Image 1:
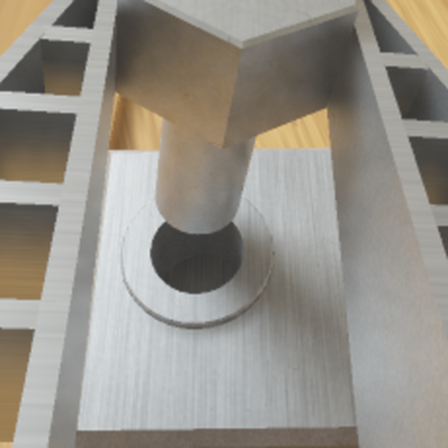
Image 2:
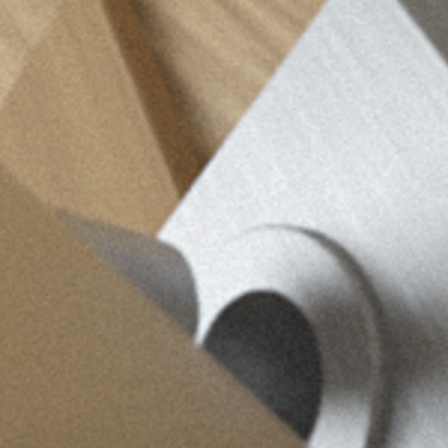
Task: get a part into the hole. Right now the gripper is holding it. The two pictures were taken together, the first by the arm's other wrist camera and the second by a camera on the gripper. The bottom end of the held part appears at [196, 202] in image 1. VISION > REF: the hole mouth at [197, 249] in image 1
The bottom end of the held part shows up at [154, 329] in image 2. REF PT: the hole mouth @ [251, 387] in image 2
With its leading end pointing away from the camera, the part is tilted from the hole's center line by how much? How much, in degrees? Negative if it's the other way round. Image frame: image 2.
5
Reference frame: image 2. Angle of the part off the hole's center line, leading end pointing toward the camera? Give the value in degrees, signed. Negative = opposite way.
-5
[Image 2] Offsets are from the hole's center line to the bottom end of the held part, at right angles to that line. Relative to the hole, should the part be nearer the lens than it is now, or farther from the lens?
Nearer
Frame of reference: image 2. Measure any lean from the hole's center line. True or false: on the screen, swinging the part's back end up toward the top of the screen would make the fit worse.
True
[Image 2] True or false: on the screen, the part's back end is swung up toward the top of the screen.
True
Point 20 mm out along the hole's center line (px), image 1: [190, 183]
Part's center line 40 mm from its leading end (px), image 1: [227, 25]
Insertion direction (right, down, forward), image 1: [0.01, 0.67, 0.74]
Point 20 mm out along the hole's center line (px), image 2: [14, 360]
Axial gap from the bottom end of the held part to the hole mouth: 7 mm
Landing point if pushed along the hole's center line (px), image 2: [230, 338]
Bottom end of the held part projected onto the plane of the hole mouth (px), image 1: [198, 223]
